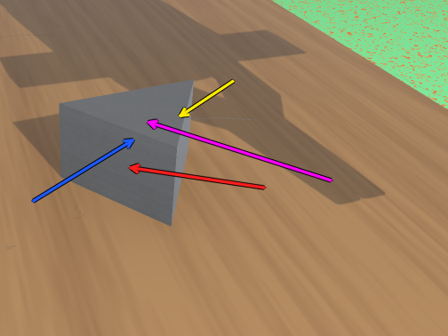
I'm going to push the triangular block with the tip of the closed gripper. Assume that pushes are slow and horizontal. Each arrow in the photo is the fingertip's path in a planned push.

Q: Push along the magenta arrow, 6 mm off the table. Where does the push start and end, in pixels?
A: From (330, 180) to (148, 122)

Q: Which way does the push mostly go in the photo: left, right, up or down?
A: left

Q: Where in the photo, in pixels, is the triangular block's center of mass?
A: (142, 145)

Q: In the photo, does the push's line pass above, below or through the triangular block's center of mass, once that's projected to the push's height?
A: Above it

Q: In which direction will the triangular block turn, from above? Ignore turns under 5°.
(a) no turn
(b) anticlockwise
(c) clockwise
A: b
